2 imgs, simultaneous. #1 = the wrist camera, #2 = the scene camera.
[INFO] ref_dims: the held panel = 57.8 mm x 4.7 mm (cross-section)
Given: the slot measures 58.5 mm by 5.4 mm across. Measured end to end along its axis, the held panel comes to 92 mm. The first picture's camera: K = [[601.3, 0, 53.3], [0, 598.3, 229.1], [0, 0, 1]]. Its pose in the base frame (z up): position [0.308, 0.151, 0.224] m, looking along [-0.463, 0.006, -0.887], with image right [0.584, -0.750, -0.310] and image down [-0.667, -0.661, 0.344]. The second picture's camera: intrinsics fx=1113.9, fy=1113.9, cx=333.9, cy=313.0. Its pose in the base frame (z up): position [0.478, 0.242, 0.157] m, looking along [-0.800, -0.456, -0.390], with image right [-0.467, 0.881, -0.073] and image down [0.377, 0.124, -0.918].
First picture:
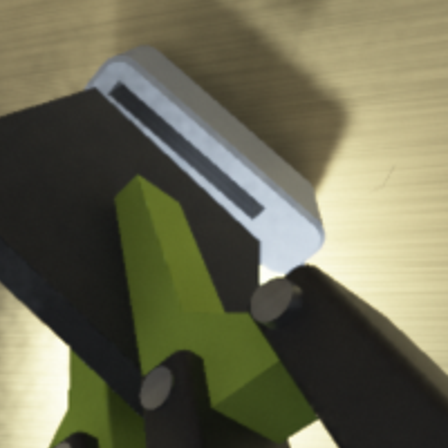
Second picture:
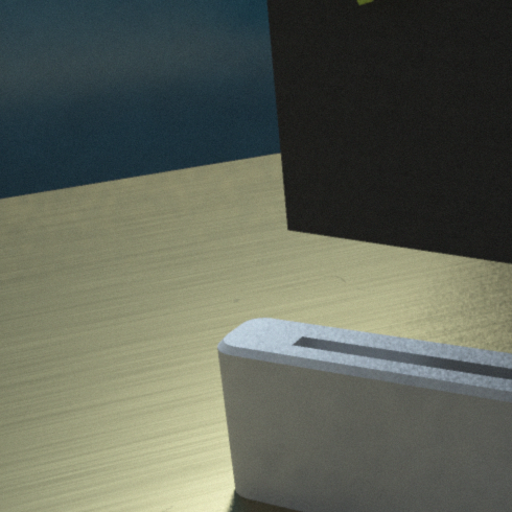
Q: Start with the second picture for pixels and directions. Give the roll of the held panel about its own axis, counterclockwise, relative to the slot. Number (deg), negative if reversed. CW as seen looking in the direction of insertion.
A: -1

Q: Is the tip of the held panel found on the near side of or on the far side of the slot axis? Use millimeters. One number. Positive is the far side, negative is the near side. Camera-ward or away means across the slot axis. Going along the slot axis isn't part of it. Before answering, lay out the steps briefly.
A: The second picture: tip at (402, 243), slot at (404, 357)
The first picture: tip at (171, 169), slot at (186, 150)
Let g be the gap along the axis, d the offset away from the second picture's camera, and s the offset to the right in the second picture
s ≈ 1.0 mm
In the second picture it looks 25.6 mm out along the axis: 0.9 g + 0.43 d = 25.6
In the first picture it looks 6.0 mm out along the axis: 0.25 g + 0.96 d + 0.16 s = 6.0
Solving: g = 29.2 mm, d = -1.5 mm
=> -1.5

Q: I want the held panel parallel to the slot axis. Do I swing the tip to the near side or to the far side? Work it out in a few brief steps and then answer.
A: If it were straight, the held panel would be seen about 70° from end-on
It's seen about 67° from end-on
Its back end leans 70 - 67 = 3° to the near side, so its tip points to the far side
=> Near side

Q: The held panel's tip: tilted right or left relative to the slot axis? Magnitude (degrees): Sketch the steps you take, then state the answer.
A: Tip at (402, 243)
30 mm back along its center line: (397, 113)
If it were straight, that would be at (395, 111)
The difference has a component of 1.3 px right
At about 4.69 px/mm, that's 1.3 / 4.69 = 0.3 mm
Its back end leans asin(0.3 / 30) = 1° that way, so its tip points left
=> Left, 1°
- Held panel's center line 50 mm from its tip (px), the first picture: (135, 225)
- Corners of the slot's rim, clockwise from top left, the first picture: (118, 79), (266, 208), (252, 220), (107, 93)
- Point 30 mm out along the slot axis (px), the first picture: (172, 177)
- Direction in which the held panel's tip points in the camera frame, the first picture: [0.31, -0.29, 0.91]
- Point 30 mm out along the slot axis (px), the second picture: (397, 237)
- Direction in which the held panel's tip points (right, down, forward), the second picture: [0.07, 0.90, 0.44]
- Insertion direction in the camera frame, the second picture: [0.07, 0.92, 0.39]
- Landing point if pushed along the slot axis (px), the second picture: (408, 359)
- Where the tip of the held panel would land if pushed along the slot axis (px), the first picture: (184, 145)

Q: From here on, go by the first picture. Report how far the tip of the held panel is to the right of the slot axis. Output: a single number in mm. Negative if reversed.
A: -0.7

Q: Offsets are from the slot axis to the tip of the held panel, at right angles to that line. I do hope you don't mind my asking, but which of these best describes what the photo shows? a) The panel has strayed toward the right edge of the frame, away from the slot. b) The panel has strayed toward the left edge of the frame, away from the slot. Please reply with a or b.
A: b
